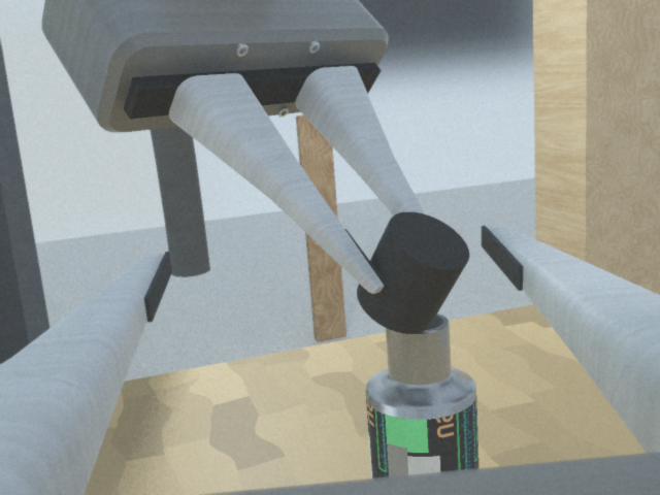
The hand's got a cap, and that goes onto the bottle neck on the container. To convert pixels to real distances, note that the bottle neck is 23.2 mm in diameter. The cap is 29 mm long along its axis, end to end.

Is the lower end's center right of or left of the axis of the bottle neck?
Left
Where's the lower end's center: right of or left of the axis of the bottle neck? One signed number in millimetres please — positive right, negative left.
-7.4
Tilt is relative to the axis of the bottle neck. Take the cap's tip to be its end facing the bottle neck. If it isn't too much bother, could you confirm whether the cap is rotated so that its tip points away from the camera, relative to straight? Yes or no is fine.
Yes
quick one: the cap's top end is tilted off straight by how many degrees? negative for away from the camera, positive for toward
+23.5°
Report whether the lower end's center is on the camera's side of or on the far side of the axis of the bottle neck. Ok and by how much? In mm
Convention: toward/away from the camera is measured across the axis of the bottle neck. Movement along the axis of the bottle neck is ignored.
Camera's side, 12.6 mm
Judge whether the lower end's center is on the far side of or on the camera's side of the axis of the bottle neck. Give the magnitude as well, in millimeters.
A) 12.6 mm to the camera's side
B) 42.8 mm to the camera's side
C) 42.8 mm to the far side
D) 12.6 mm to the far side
A
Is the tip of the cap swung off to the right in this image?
No.
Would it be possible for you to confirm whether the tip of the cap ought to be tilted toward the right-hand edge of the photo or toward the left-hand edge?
It ought to be tilted toward the right-hand edge.
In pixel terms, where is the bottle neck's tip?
(417, 321)
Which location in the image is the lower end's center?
(394, 303)
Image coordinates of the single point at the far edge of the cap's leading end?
(400, 280)
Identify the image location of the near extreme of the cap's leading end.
(388, 329)
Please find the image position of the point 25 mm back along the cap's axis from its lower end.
(423, 249)
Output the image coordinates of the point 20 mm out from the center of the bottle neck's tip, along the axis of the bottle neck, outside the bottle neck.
(414, 268)
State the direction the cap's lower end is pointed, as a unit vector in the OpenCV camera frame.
[-0.32, 0.75, 0.58]
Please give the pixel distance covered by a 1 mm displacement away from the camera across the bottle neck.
0.9
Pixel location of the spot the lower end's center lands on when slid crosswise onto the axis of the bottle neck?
(415, 291)
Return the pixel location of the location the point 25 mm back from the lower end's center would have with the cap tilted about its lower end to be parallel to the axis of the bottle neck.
(390, 232)
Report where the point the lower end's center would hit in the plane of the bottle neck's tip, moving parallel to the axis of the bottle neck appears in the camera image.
(396, 334)
